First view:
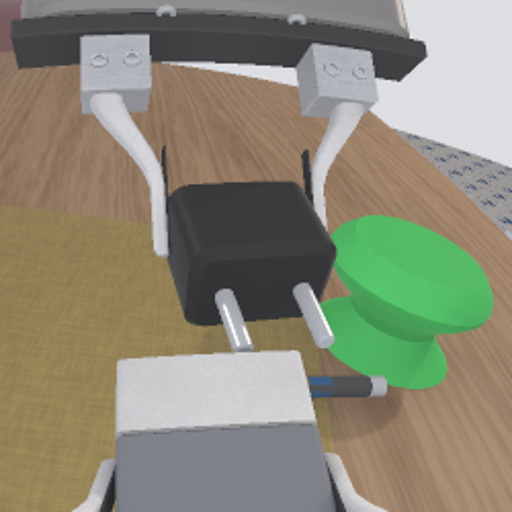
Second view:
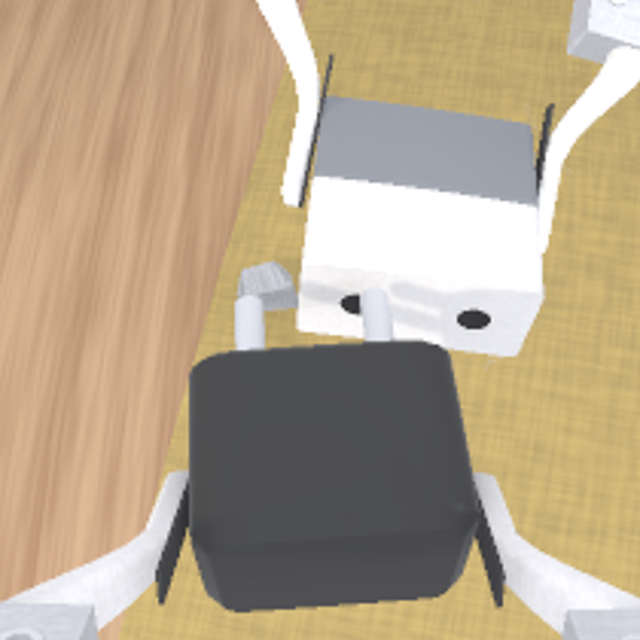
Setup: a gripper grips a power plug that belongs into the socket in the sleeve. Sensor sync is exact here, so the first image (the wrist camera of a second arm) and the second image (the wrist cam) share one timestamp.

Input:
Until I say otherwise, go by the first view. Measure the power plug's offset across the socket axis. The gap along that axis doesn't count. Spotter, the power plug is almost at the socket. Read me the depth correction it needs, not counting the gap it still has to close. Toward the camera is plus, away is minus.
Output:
-3.1 mm
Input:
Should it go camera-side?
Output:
No.
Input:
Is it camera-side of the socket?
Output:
Yes.
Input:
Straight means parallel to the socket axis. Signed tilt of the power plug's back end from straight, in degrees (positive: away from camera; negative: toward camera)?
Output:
-7°
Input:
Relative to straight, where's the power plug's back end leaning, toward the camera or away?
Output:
It's leaning toward the camera.
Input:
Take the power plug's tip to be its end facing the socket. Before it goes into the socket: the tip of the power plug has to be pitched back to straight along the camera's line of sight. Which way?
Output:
Toward the lens
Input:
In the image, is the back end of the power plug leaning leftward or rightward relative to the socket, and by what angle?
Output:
Leftward, 8°
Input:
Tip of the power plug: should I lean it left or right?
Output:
Left.
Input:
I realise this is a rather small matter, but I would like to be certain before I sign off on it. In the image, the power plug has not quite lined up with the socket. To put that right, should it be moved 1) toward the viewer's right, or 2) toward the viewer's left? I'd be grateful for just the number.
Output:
2
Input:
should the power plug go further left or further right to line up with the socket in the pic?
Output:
further left
